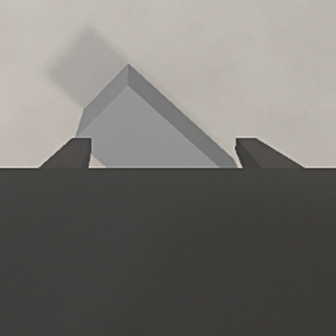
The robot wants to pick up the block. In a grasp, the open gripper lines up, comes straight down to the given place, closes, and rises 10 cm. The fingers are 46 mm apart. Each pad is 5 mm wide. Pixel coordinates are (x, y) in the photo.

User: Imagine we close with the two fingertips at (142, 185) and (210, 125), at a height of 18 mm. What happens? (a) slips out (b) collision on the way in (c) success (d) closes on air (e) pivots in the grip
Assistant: c
